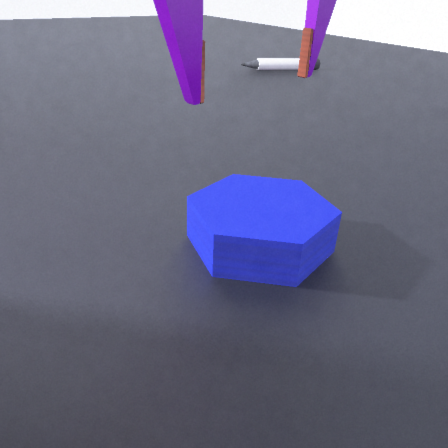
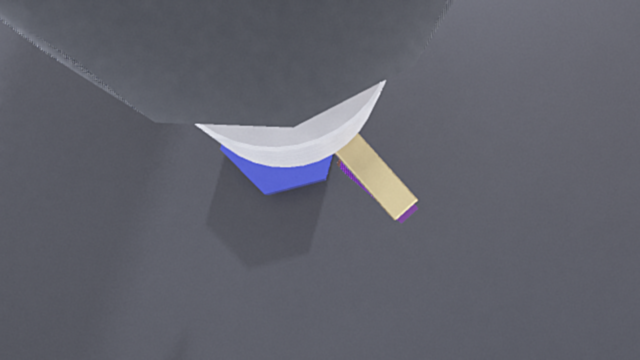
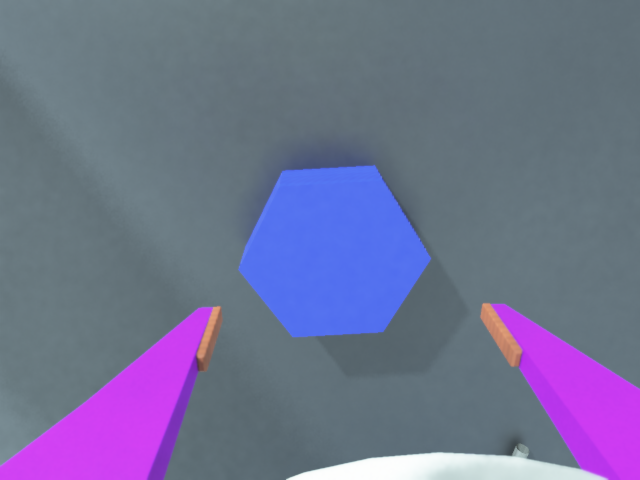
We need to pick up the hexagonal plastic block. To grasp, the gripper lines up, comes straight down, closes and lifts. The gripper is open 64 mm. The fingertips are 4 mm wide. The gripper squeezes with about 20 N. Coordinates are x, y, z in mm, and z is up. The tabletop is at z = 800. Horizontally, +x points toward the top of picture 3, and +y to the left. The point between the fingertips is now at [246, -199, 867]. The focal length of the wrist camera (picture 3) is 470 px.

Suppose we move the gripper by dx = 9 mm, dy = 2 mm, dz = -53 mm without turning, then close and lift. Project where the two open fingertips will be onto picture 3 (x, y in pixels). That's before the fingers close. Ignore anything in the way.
[240, 209] and [426, 207]

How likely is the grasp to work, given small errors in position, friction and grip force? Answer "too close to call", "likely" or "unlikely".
too close to call
